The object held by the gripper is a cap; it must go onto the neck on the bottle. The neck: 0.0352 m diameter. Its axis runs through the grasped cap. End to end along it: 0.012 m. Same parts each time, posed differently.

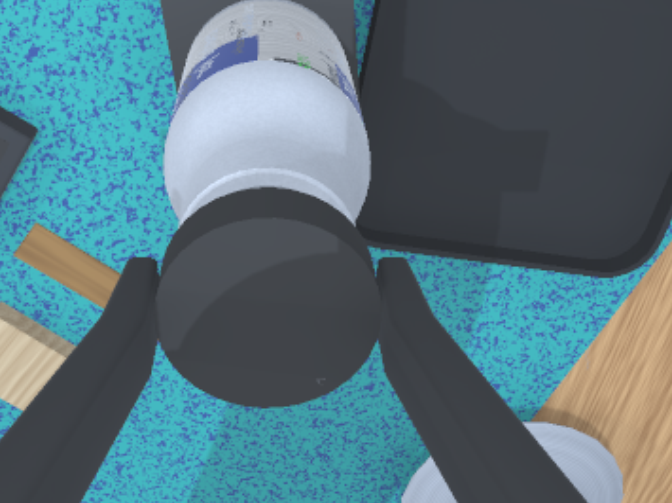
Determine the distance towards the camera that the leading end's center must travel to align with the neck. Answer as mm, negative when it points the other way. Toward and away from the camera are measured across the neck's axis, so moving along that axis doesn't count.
0.0
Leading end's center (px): (267, 284)
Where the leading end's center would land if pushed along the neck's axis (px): (267, 254)

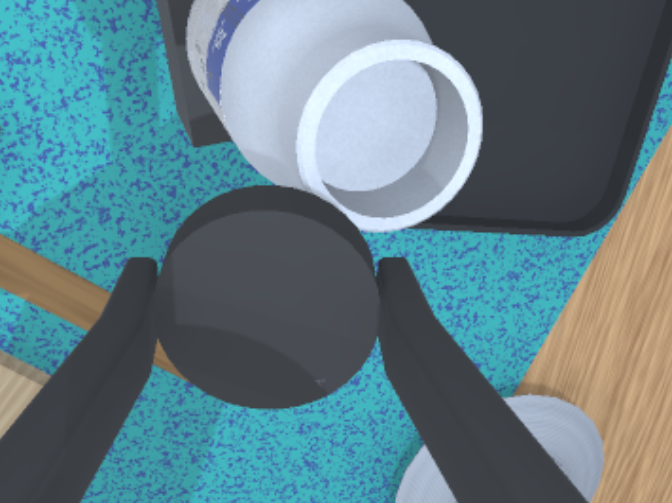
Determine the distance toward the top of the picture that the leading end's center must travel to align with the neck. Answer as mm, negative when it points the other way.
23.4
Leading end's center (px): (269, 285)
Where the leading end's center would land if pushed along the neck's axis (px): (263, 273)
